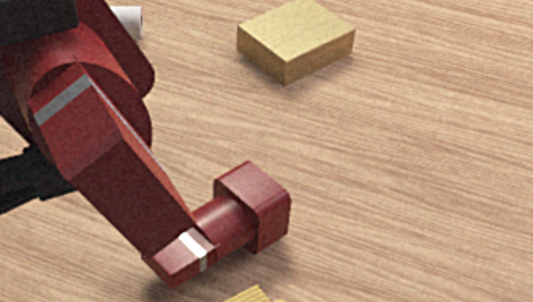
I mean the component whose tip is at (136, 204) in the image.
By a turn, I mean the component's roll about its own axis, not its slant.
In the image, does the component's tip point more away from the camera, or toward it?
toward

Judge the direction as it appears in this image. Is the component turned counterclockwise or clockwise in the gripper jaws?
counterclockwise

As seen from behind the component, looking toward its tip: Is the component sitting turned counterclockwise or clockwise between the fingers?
clockwise
